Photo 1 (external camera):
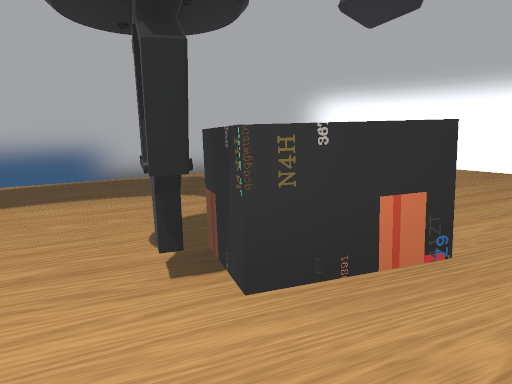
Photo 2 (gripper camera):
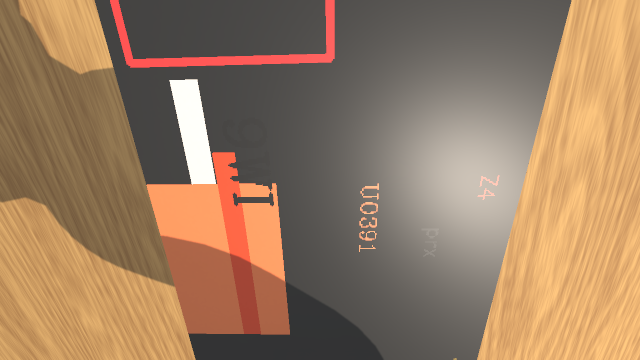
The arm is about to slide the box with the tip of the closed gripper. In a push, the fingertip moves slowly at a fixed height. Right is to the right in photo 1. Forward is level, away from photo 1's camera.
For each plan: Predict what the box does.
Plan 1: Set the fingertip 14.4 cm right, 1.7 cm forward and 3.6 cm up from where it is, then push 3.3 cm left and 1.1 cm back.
It slides, and turns clockwise by about 5° (seen from above).
